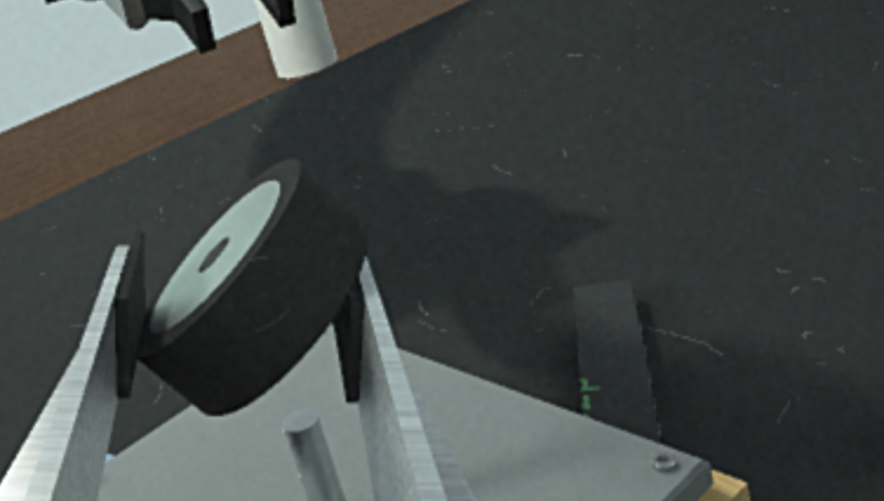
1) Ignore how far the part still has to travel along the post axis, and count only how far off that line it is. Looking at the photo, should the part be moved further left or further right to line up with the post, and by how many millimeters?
Further left, 3 mm
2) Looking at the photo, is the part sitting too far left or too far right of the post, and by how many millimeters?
Too far right, 3 mm
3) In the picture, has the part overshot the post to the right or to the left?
It has overshot to the right.
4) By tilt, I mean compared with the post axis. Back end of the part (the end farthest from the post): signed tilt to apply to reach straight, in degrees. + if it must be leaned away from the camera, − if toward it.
-6°
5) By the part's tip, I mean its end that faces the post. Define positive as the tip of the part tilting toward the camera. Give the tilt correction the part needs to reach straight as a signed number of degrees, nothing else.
-6
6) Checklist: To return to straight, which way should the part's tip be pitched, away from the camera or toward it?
The tip should be pitched 6° away from the camera.
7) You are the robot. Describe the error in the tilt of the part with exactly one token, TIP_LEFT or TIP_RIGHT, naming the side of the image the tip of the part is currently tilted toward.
TIP_RIGHT
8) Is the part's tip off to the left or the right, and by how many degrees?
The right, 30°
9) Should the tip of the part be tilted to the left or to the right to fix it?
The tip should be tilted to the left.
